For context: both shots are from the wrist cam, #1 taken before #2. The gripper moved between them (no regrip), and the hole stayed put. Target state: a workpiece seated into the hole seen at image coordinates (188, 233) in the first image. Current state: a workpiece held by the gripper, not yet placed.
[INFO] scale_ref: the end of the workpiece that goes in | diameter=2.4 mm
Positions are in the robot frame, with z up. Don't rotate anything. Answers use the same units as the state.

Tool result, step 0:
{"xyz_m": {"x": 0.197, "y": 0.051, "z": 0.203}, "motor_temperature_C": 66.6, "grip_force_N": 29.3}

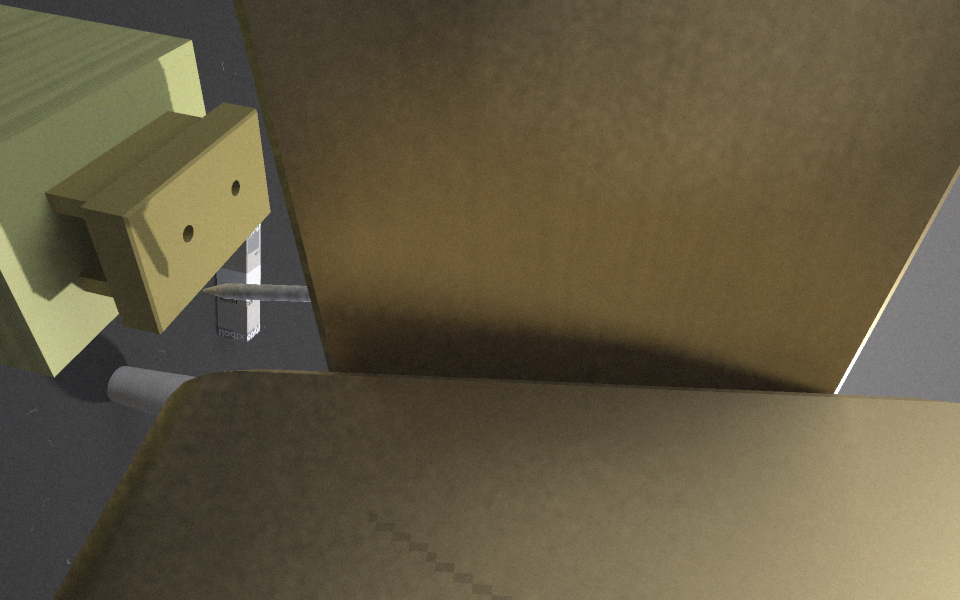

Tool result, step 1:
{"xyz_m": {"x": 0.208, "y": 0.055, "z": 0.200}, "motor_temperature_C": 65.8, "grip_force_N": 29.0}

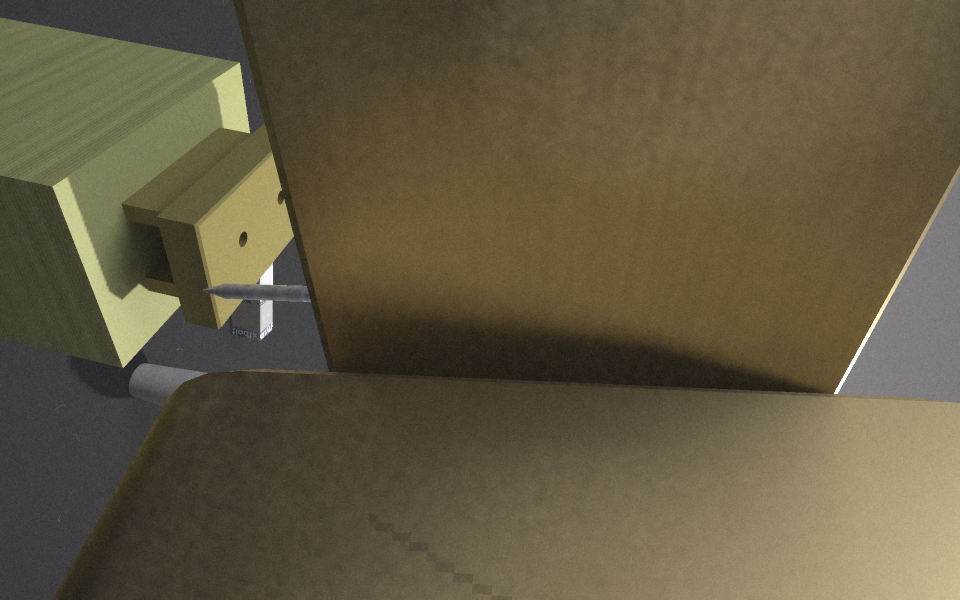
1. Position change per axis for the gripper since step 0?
{"x": 0.011, "y": 0.004, "z": -0.003}
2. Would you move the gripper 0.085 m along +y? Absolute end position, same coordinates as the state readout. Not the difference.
{"x": 0.208, "y": 0.140, "z": 0.200}
